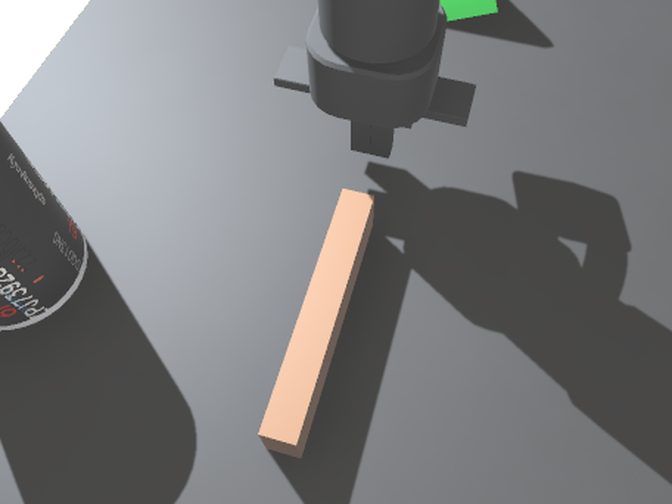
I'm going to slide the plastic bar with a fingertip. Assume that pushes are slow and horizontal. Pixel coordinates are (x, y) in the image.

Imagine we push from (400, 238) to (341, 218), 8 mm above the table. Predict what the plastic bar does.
It slides, and turns counterclockwise by about 20° (seen from above).

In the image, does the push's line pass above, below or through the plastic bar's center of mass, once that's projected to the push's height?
Above it

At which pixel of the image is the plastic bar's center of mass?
(323, 315)

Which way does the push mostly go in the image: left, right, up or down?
left
